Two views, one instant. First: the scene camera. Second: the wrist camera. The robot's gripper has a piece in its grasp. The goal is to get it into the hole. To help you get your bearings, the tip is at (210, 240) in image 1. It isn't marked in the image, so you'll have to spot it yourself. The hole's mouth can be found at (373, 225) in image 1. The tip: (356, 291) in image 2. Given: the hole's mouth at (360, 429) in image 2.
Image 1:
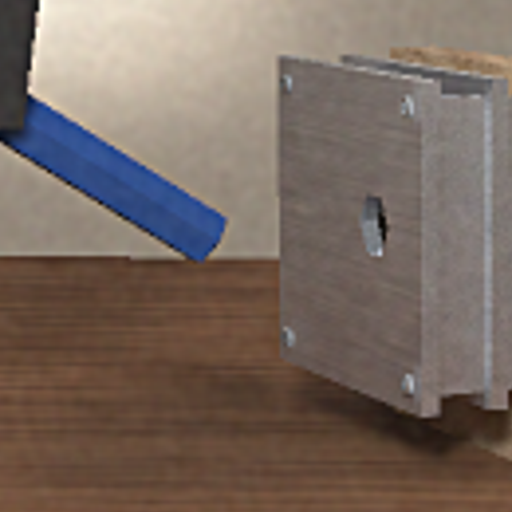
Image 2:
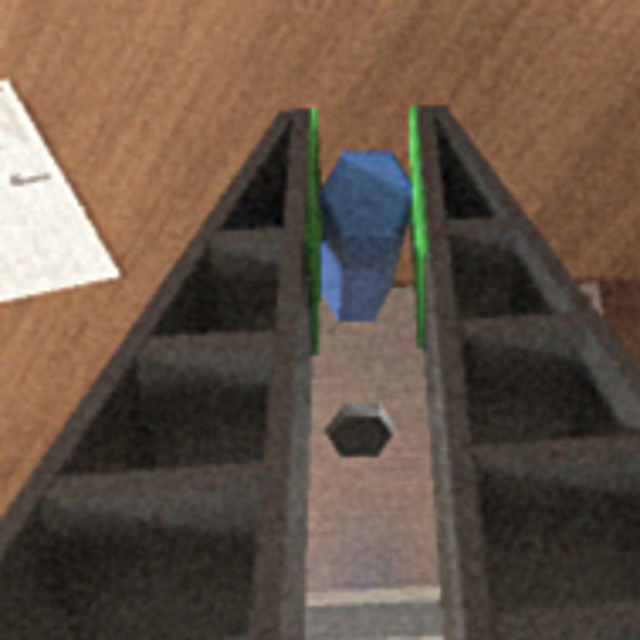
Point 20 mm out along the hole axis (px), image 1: (280, 230)
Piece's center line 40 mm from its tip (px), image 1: (36, 131)
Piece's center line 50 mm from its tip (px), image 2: (364, 220)
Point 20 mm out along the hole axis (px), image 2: (358, 355)
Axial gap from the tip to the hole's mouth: 34 mm
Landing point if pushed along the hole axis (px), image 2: (360, 424)
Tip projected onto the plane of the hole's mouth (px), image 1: (373, 230)
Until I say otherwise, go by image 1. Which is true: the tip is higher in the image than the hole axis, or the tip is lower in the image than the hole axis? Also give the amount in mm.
Lower, 1 mm
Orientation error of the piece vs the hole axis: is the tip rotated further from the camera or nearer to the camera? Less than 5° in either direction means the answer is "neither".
neither
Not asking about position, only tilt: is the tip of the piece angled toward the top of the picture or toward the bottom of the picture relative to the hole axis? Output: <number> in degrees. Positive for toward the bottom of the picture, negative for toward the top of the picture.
34
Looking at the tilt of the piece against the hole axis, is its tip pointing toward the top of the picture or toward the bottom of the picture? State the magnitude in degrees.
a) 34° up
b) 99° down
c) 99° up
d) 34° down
d
